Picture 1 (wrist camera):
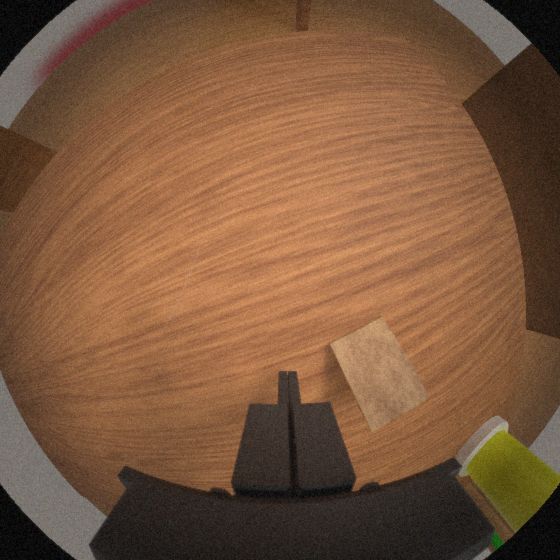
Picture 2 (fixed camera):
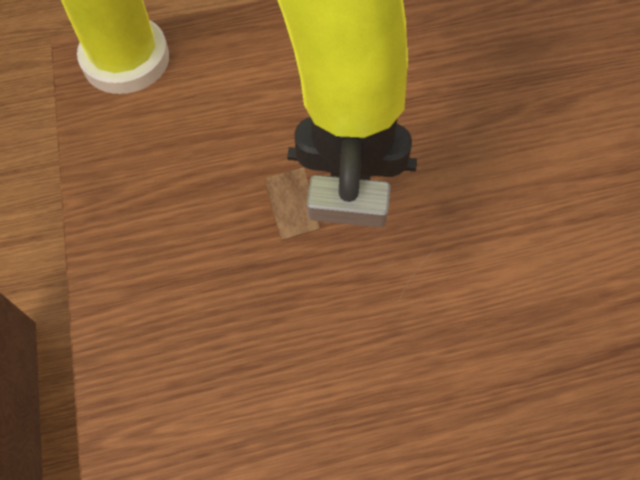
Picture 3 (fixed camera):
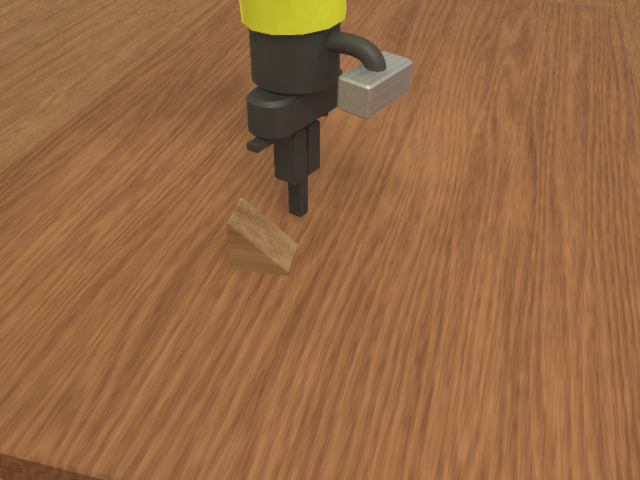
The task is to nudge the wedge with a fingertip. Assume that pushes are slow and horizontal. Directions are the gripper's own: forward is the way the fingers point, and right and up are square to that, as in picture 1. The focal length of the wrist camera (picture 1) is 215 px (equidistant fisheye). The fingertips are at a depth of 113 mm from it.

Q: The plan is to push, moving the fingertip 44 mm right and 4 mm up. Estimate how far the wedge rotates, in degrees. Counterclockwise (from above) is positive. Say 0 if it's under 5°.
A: -23

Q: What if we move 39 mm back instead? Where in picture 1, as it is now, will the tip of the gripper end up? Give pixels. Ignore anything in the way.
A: [289, 422]

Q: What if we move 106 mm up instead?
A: [285, 187]

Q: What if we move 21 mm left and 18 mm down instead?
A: [252, 403]

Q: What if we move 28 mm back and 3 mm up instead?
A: [289, 404]
